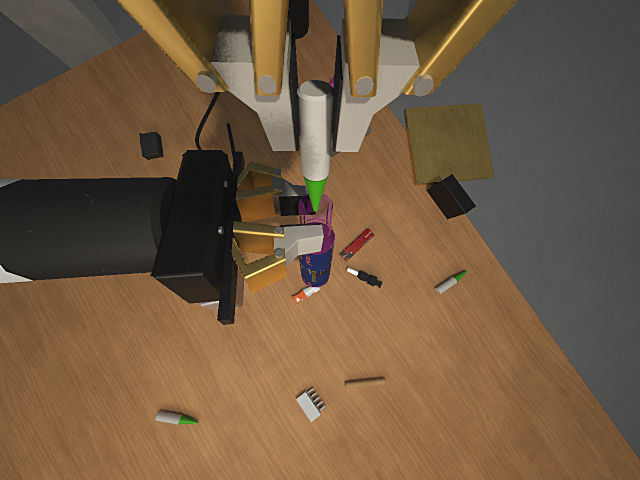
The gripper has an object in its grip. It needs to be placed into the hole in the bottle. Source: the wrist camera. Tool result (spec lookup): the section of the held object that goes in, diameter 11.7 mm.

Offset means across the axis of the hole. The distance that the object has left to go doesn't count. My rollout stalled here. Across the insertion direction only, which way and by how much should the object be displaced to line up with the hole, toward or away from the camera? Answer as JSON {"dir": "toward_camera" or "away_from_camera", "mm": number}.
{"dir": "away_from_camera", "mm": 12.5}
